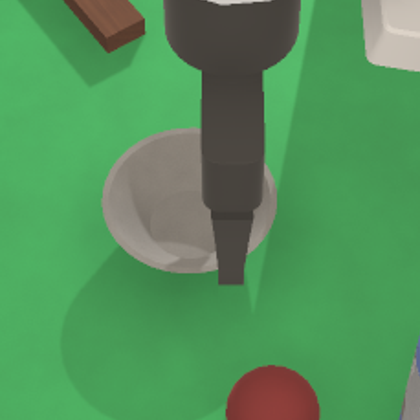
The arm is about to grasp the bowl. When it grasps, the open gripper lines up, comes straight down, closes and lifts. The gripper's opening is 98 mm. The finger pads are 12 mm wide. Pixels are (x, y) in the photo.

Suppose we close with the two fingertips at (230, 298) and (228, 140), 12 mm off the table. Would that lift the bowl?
Yes
